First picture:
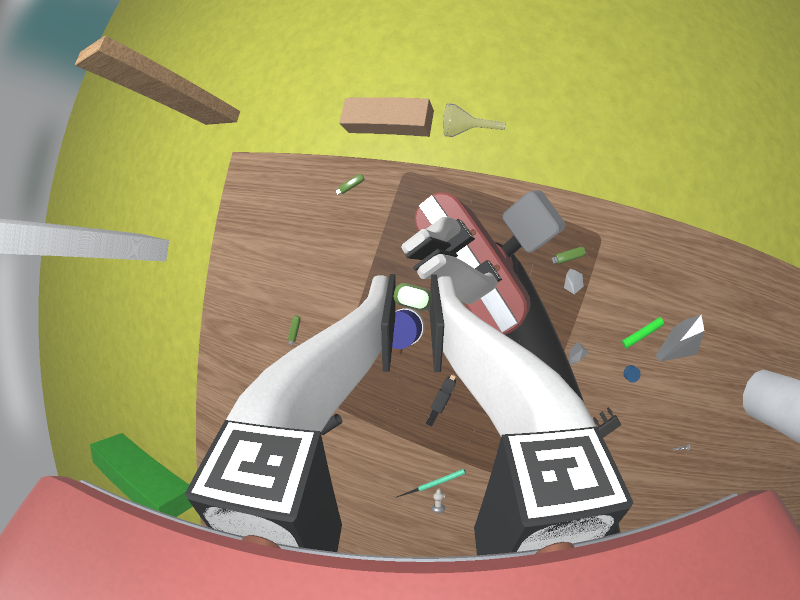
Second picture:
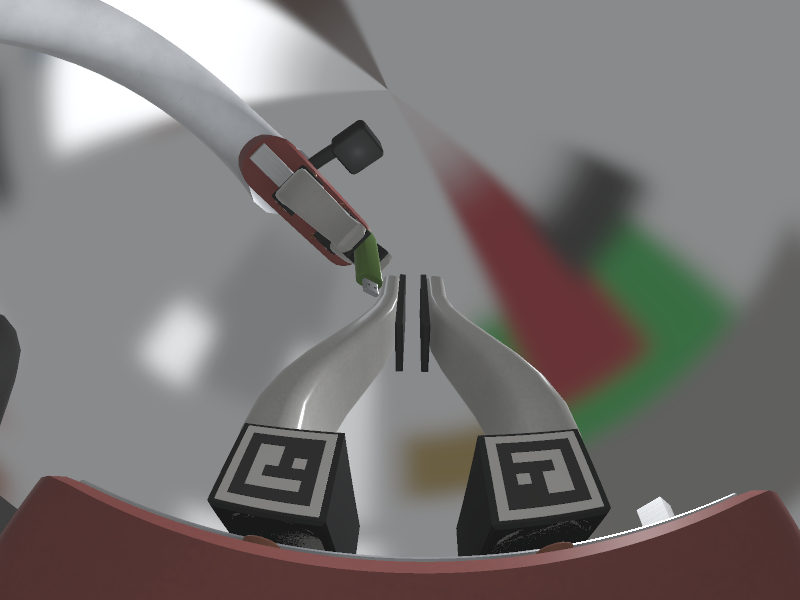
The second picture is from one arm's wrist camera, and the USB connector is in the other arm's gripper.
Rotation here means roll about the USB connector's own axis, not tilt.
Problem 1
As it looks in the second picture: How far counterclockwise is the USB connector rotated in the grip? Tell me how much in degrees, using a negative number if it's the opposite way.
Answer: 15
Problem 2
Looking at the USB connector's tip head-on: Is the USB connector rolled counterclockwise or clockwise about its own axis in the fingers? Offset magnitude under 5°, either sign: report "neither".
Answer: Counterclockwise
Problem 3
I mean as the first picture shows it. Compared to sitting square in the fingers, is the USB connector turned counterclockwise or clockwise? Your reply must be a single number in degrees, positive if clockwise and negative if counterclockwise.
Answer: 15
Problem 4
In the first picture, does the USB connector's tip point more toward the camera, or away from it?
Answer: Away
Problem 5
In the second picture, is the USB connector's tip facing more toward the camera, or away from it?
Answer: Toward
